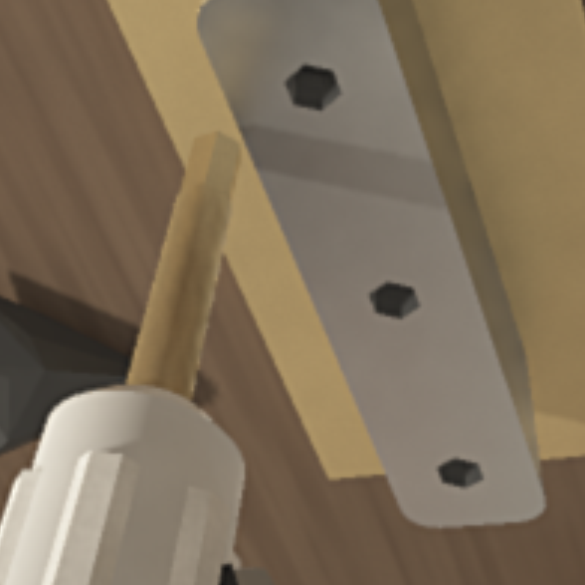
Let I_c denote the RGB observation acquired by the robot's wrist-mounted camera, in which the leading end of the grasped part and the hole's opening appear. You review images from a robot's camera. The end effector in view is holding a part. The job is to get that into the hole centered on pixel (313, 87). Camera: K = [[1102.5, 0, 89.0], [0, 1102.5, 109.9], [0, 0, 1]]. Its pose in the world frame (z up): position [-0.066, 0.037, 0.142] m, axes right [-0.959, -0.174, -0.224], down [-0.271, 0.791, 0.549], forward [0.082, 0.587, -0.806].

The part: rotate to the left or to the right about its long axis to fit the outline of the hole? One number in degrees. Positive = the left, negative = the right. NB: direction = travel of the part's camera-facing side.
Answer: 22.1
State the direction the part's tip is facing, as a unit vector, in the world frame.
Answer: [0.00, -0.10, -0.99]
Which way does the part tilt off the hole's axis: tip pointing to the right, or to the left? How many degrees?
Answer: Right, 1.0 degrees
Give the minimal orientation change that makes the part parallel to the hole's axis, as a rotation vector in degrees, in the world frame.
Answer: [6, 0, 0]
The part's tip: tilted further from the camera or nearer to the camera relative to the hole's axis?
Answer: Nearer
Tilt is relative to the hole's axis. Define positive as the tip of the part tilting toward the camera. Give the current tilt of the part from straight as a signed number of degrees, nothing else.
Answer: 5.8
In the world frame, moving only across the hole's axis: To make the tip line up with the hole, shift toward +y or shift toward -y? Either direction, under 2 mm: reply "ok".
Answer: -y
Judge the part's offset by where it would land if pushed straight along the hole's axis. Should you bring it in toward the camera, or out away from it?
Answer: In toward the camera
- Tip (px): (217, 148)
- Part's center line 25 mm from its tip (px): (180, 303)
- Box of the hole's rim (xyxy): [285, 64, 340, 110]
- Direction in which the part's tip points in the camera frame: [0.24, -0.62, 0.74]
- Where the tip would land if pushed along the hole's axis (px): (219, 140)
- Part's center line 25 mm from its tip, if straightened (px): (186, 287)
